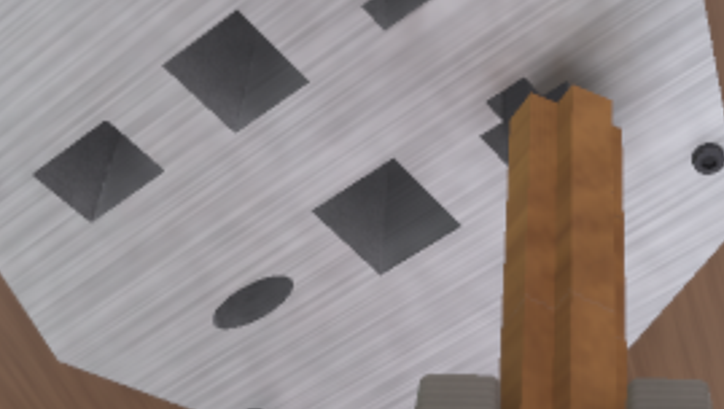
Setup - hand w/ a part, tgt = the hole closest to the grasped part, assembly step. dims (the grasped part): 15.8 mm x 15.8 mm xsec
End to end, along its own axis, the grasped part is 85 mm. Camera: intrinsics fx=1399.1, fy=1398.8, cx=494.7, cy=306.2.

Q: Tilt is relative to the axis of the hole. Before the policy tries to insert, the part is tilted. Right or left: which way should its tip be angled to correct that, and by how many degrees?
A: Left, 4 degrees
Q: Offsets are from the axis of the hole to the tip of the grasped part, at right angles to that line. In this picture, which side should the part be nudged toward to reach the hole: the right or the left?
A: It should be nudged toward the left.
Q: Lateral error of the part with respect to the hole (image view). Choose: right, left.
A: Right
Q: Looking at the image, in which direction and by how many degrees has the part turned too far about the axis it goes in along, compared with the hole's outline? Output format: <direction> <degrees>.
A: counterclockwise 25
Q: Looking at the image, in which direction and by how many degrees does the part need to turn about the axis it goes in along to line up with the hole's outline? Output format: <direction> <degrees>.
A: clockwise 25
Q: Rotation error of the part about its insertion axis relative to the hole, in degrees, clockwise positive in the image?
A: -25
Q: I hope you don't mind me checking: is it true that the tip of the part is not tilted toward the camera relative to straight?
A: No
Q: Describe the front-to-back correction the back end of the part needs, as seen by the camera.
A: Leaning toward the camera
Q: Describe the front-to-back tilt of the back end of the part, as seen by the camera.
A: Leaning away from the camera
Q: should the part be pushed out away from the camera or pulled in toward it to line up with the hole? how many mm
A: pushed out away from the camera, 2 mm
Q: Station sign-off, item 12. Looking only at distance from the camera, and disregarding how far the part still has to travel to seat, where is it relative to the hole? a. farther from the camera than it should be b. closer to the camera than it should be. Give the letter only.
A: b
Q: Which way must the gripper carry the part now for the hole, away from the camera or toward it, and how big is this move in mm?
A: Away from the camera, 2 mm.
